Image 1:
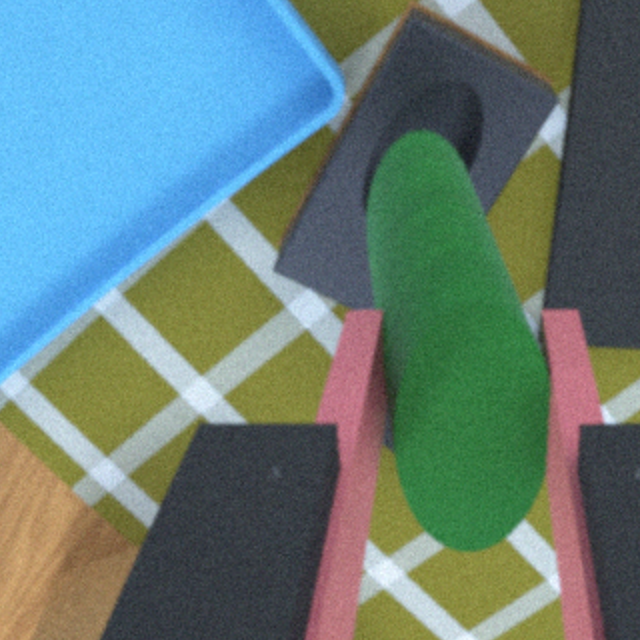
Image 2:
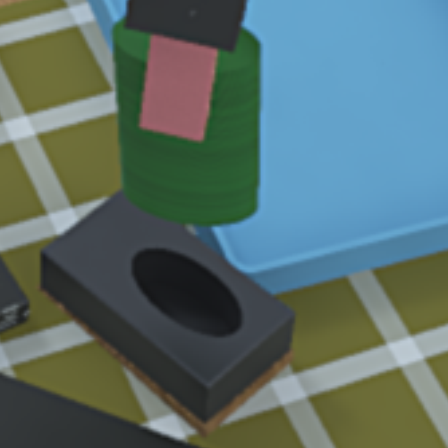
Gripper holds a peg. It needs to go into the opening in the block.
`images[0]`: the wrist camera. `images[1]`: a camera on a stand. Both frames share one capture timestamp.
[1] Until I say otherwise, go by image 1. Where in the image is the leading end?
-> (421, 230)

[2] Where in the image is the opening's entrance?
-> (422, 159)

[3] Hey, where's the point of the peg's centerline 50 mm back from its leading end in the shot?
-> (454, 360)

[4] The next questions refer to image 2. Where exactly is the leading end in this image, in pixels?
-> (189, 194)

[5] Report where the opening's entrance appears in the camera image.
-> (186, 291)

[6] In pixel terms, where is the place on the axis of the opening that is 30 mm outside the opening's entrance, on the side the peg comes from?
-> (191, 230)

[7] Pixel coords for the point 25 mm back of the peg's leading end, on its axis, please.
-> (188, 142)

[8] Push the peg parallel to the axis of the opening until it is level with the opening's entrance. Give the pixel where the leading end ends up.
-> (182, 288)

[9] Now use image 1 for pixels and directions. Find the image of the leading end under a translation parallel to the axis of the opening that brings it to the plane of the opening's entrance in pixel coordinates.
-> (418, 164)

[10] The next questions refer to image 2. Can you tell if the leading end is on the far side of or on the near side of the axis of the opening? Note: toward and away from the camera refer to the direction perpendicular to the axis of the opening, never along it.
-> far side

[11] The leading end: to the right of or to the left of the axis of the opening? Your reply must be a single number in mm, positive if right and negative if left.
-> -1.3

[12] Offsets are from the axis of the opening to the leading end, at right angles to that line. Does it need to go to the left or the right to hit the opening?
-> right

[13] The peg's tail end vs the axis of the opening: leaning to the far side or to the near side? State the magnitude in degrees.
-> near side, 4 degrees

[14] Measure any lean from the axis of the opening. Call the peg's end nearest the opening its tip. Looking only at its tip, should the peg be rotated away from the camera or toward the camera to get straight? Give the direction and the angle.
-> Toward the camera, 4°

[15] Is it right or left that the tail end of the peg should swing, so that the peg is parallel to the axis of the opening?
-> right

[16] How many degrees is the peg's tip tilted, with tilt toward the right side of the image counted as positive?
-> 4°

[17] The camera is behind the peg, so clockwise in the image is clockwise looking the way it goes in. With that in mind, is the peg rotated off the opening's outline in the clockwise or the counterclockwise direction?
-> It's rotated off in the counterclockwise direction.
